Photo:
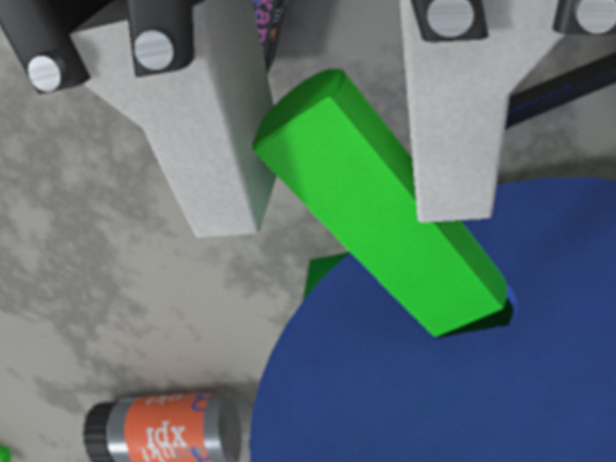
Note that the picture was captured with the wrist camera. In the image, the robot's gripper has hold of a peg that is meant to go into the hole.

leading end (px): (467, 304)
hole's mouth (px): (471, 309)
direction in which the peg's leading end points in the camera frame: [0.53, 0.62, 0.59]
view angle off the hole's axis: 42°
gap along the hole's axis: 9.5 mm
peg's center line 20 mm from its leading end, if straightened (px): (444, 217)
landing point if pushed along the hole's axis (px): (475, 337)

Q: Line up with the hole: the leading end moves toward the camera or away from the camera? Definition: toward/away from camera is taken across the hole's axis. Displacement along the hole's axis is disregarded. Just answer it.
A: away

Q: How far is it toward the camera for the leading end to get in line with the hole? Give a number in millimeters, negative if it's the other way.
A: -7.2

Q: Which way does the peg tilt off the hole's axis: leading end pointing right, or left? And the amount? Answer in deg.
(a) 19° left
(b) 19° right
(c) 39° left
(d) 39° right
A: b

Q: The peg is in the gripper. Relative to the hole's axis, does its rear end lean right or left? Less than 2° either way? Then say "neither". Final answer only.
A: left
